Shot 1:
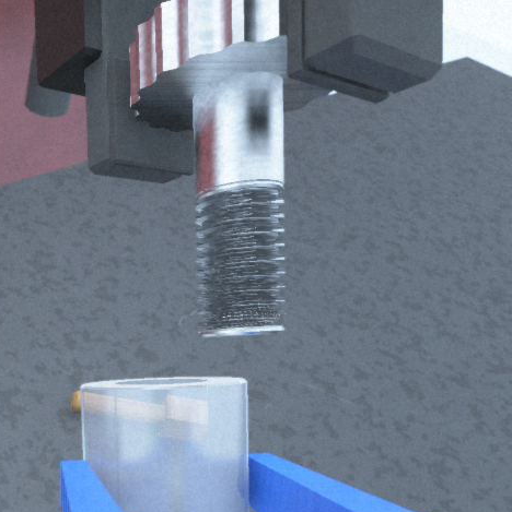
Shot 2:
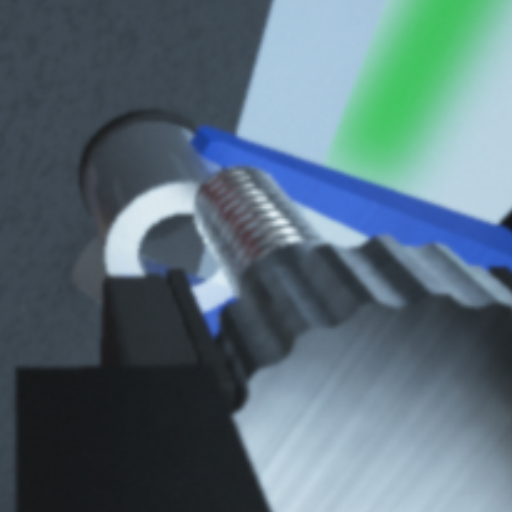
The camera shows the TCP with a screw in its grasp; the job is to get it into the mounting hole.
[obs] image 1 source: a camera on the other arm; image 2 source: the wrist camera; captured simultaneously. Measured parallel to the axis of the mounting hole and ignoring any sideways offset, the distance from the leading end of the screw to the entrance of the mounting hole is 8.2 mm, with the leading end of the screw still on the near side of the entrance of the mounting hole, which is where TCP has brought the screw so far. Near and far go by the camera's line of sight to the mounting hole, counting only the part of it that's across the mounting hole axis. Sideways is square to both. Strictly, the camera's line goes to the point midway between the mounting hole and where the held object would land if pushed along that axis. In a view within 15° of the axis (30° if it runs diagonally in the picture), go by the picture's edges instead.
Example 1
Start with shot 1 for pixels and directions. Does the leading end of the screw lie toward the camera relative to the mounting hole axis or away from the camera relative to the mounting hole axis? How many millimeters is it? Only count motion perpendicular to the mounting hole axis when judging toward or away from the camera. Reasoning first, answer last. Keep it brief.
Shot 1: tip at (240, 335), mounting hole at (160, 381)
Shot 2: tip at (235, 203), mounting hole at (182, 251)
Let g be the gap along the axis, d the offset away from shot 1's camera, and s the offset to the right in shot 1
s ≈ 14.7 mm
In shot 1 it looks 8.5 mm out along the axis: 1.0 g + 0.06 d = 8.5
In shot 2 it looks -4.3 mm out along the axis: 0.55 g - 0.8 d - 0.24 s = -4.3
Solving: g = 8.1 mm, d = 6.5 mm
=> 6.5 mm away

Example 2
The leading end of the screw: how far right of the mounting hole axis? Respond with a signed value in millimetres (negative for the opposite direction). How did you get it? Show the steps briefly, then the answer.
Tip at (240, 335), mounting hole at (160, 381)
Gap along the axis ≈ 8.2 mm
Pushed straight in, it lands at (241, 377)
Its miss has a component of 80.7 px right
Scale that way ≈ 5.49 px/mm
Offset = 80.7 / 5.49 = 14.7 mm
=> 14.7
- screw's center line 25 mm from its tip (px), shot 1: (238, 203)
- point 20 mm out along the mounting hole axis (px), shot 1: (157, 276)
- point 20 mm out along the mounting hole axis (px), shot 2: (209, 313)
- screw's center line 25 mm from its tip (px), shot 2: (288, 281)
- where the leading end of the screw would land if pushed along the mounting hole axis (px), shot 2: (222, 183)
